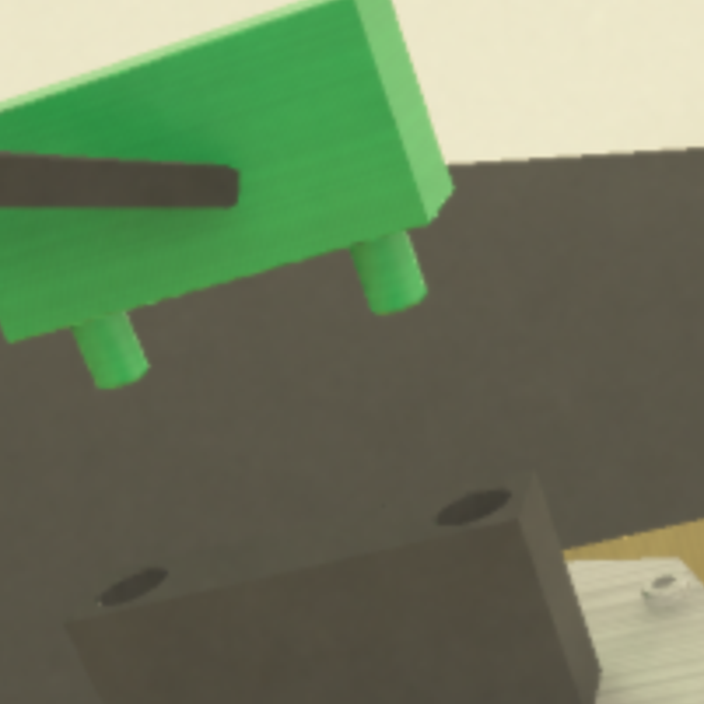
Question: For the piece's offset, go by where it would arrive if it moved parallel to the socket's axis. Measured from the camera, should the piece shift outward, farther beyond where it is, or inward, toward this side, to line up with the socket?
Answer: Inward

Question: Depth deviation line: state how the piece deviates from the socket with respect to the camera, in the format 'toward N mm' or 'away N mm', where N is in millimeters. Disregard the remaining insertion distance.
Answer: away 53.2 mm
